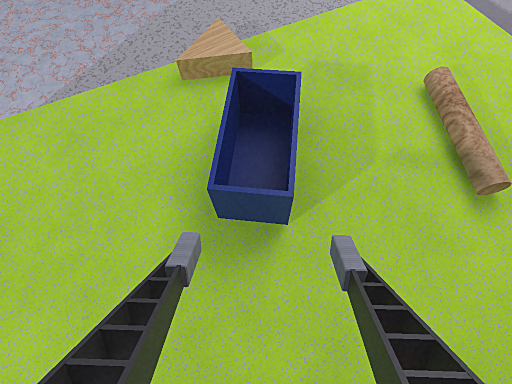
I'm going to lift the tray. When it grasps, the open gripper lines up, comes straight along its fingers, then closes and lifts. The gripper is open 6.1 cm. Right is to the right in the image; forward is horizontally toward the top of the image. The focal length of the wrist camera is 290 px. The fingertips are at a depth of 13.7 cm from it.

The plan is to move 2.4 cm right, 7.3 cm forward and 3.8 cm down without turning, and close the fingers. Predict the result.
The fingers miss it, and close on air.
